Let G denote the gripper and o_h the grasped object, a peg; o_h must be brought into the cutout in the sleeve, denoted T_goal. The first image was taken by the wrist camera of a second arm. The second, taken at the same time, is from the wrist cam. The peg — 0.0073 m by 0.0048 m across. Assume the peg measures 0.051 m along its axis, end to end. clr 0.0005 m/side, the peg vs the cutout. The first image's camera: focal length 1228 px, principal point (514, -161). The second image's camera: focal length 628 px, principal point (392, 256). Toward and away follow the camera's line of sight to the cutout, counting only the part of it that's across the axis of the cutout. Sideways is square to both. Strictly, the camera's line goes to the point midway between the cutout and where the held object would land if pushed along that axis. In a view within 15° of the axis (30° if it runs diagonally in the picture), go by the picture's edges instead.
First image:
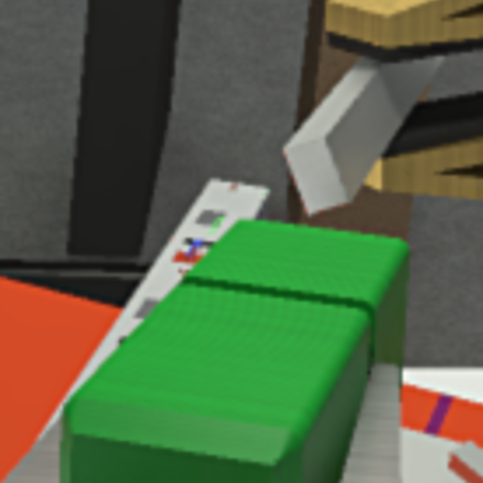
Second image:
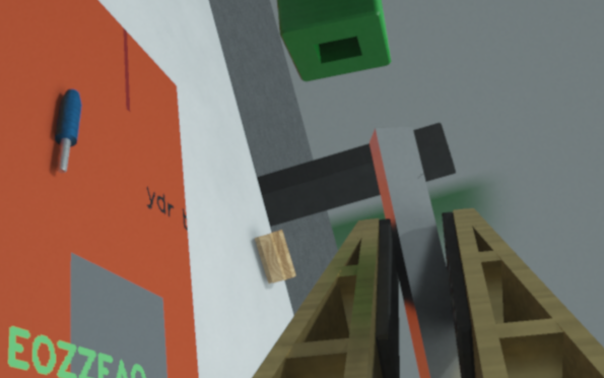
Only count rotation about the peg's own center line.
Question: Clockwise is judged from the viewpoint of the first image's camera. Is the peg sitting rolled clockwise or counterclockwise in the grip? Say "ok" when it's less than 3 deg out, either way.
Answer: Counterclockwise

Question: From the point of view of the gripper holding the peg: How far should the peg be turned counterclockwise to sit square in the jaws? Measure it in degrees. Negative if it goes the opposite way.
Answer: 21

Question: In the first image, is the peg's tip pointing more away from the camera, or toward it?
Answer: Toward

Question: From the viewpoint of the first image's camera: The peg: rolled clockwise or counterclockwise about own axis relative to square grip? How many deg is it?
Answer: 21 deg counterclockwise
